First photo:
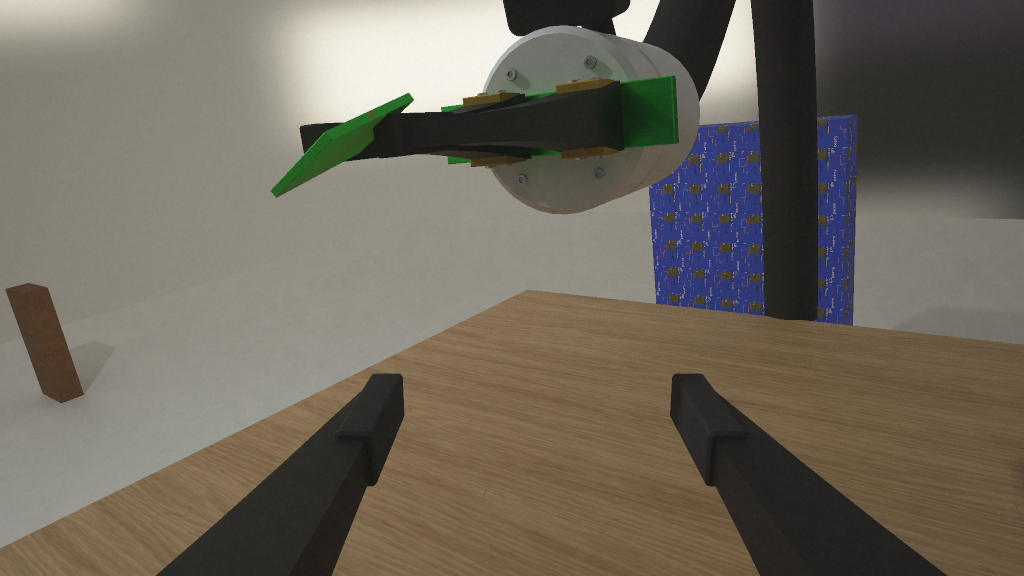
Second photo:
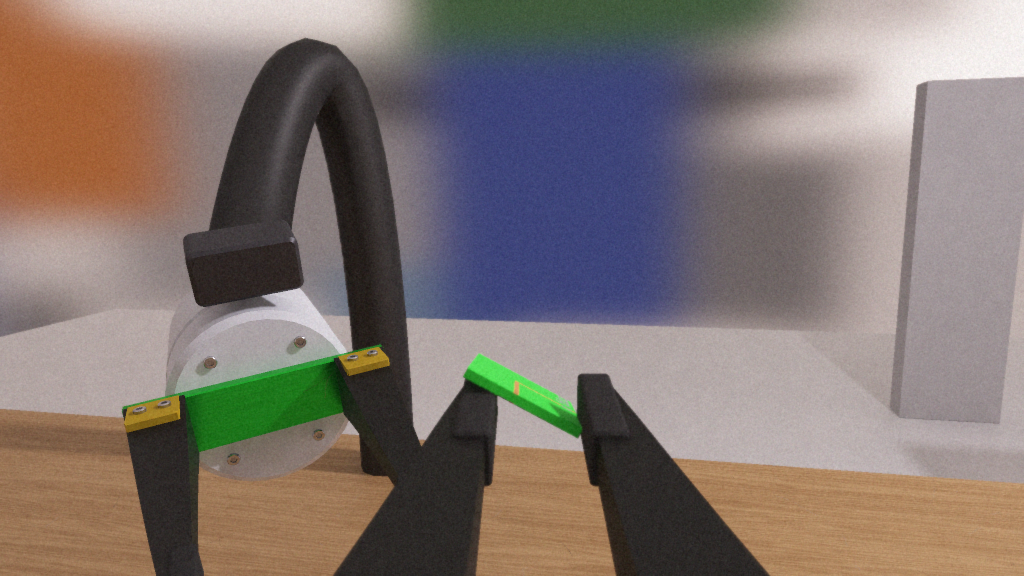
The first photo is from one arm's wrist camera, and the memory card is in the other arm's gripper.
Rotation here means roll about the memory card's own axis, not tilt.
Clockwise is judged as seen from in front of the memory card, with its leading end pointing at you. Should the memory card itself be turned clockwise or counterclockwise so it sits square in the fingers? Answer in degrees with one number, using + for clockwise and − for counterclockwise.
28
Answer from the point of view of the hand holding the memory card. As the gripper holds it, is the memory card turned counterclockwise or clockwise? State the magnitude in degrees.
Clockwise, 28°
